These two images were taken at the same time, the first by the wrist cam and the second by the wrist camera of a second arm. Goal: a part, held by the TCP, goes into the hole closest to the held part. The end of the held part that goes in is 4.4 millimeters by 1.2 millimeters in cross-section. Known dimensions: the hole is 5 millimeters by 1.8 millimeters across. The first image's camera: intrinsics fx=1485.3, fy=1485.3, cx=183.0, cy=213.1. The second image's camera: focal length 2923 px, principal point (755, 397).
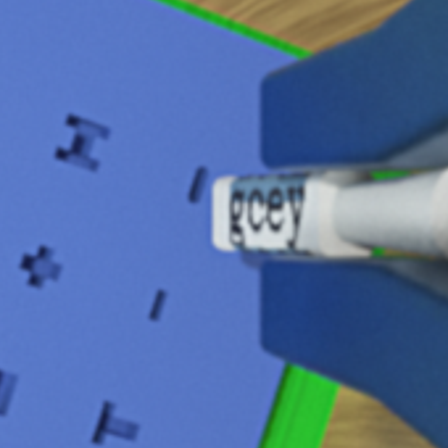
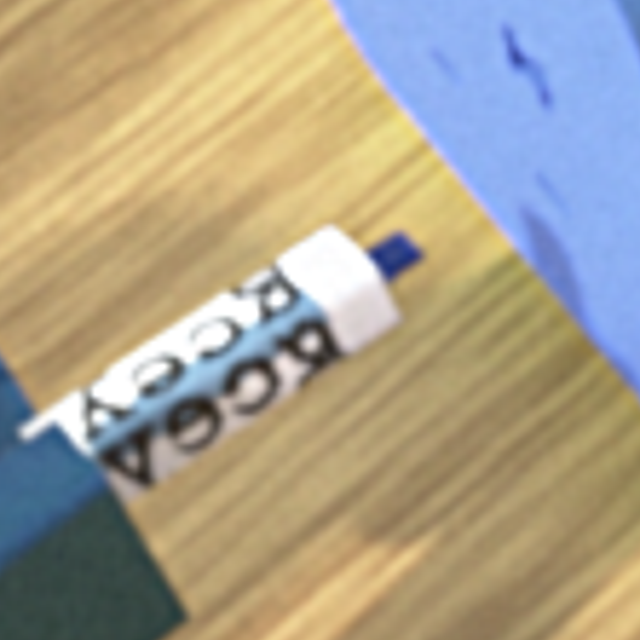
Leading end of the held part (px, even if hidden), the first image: (223, 213)
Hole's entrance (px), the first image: (198, 185)
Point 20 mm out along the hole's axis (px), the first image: (257, 192)
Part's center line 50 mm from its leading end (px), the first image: (434, 213)
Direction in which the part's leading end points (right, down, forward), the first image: [-0.35, 0.00, 0.94]
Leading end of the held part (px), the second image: (412, 243)
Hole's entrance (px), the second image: (554, 195)
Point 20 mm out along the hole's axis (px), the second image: (338, 323)
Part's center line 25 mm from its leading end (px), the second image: (145, 420)
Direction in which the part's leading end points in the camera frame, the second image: [0.78, -0.55, 0.28]
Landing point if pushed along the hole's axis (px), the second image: (533, 172)
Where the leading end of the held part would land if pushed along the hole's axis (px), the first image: (192, 208)
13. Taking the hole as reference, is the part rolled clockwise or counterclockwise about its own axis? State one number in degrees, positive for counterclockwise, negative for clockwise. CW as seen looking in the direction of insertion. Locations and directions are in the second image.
18
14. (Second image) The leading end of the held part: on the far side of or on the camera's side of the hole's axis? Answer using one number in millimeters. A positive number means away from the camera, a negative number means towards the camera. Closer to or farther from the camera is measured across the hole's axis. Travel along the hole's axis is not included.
1.9
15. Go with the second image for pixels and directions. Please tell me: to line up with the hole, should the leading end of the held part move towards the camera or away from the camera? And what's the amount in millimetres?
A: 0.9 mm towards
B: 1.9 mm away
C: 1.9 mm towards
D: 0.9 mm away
C
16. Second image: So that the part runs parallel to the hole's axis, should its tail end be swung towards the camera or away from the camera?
Away
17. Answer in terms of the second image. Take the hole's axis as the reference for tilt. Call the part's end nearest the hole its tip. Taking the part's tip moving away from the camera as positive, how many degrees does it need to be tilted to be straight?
-2°
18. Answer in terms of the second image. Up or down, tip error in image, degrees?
Up 3°
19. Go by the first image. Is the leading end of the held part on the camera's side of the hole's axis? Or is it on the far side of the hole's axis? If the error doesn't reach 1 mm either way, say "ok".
ok
